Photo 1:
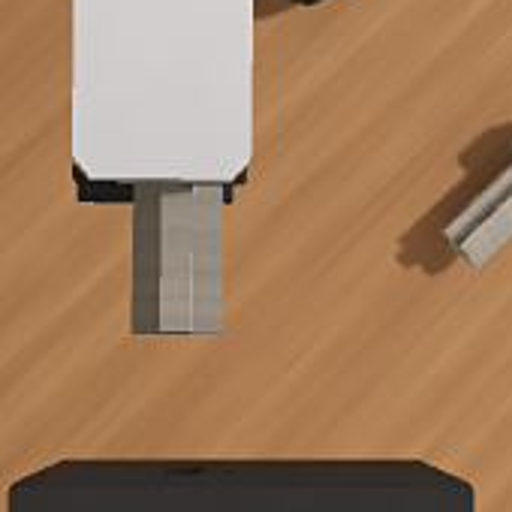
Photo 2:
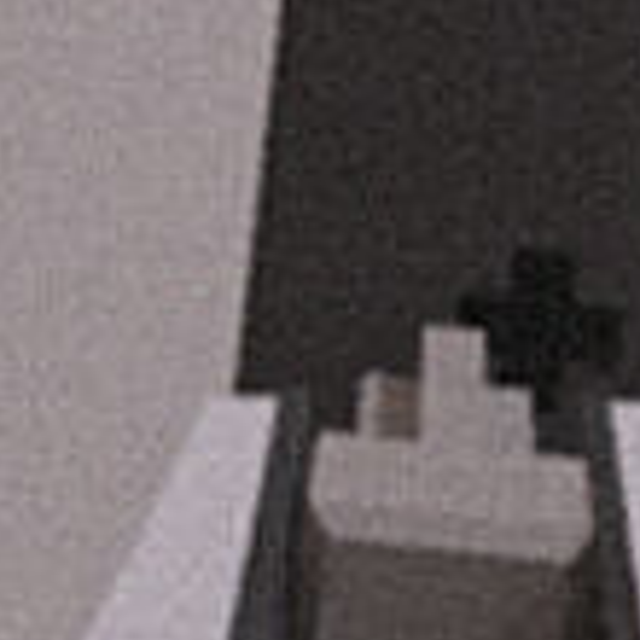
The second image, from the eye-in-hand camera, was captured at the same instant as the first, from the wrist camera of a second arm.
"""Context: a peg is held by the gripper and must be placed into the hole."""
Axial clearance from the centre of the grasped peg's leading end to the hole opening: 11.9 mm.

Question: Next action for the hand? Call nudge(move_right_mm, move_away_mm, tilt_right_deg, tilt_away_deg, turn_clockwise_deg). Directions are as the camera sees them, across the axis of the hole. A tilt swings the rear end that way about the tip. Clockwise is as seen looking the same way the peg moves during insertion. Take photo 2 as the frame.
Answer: nudge(5.1, 0.1, 0, 0, 0)
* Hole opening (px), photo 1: (180, 470)
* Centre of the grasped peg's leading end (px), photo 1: (177, 333)
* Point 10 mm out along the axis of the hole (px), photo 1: (181, 353)
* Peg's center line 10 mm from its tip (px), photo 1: (178, 225)
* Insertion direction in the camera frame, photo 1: [0.00, 0.97, -0.23]
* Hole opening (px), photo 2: (538, 332)
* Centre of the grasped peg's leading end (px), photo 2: (443, 410)
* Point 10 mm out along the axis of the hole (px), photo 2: (542, 396)
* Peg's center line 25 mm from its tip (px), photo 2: (437, 627)
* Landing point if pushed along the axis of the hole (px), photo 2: (446, 333)
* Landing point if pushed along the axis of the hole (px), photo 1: (176, 466)
